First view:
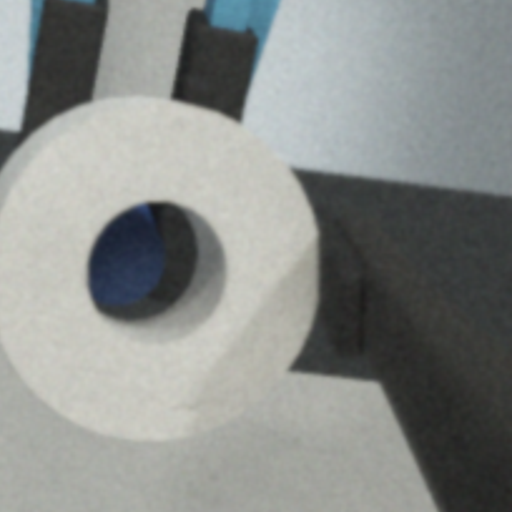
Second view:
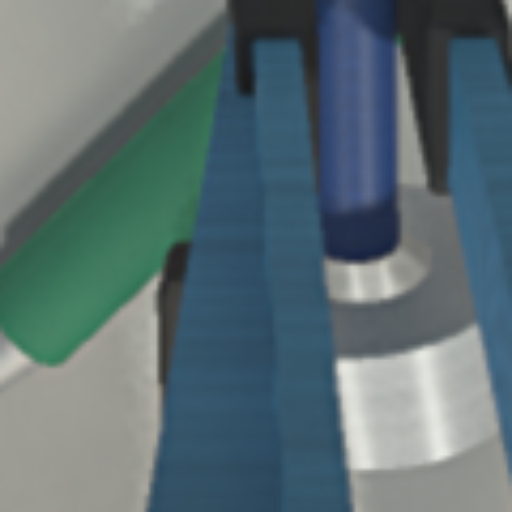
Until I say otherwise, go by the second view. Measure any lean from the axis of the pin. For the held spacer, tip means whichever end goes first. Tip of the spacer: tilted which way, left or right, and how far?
9° to the left

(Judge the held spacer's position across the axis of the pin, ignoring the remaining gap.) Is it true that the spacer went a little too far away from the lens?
No

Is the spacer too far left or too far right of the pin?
right

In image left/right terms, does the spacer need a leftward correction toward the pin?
Yes
